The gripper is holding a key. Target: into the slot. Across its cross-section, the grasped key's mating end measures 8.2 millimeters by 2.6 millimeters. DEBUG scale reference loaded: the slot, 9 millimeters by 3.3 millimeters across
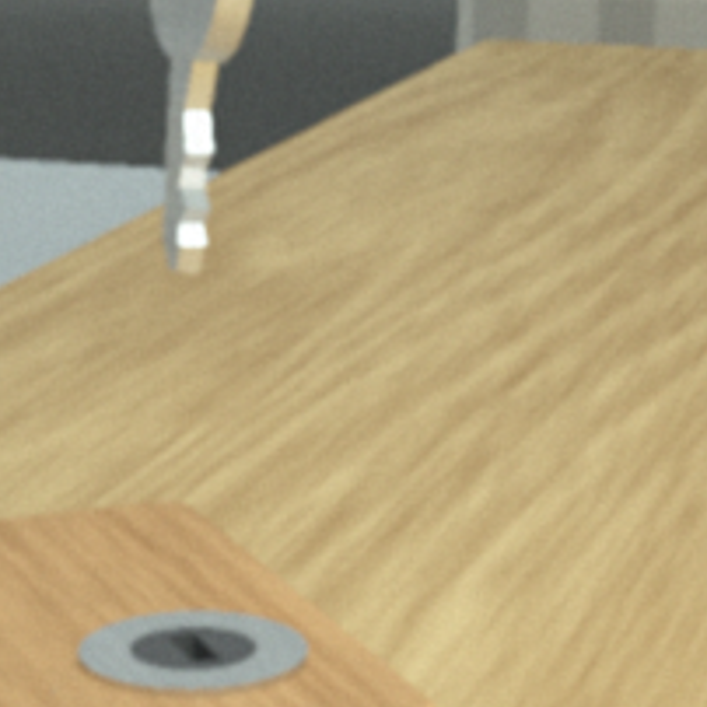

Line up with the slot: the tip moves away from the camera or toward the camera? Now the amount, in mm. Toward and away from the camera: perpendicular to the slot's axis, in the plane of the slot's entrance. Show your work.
Tip at (184, 270), slot at (193, 648)
Gap along the axis ≈ 42.2 mm
Pushed straight in, it lands at (191, 646)
Its miss has a component of 2.2 px away from the camera
Scale that way ≈ 3.05 px/mm
Offset = 2.2 / 3.05 = 0.7 mm
Answer: 0.7 mm toward
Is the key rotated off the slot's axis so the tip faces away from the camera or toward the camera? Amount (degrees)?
5° toward
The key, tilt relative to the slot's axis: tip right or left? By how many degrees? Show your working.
Tip at (184, 270)
20 mm back along its center line: (194, 76)
If it were straight, that would be at (180, 77)
The difference has a component of 14.0 px right
At about 9.71 px/mm, that's 14.0 / 9.71 = 1.4 mm
Its upper end leans asin(1.4 / 20) = 4° that way, so its tip points left
Answer: 4° left
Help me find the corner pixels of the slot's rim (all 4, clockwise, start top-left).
(166, 637), (194, 633), (221, 659), (193, 663)
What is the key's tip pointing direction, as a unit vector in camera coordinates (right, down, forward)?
[-0.07, 0.96, 0.28]
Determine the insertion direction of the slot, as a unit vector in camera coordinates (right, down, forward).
[-0.01, 0.93, 0.37]
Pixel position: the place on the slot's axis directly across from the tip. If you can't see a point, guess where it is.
(186, 271)
